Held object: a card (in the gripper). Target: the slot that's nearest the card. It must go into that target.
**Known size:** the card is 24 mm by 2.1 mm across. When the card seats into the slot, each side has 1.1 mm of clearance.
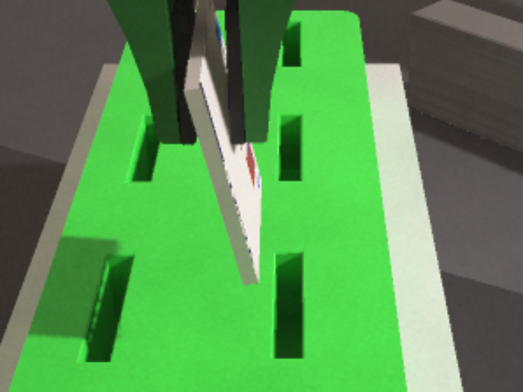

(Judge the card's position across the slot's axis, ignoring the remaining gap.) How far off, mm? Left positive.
4.9 mm
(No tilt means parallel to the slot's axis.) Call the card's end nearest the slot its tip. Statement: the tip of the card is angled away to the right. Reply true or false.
true
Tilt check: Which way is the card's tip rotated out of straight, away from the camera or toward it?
The tip is rotated 5° away from the camera.
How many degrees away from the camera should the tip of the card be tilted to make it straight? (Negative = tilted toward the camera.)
-5°
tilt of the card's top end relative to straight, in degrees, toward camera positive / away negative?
+5°
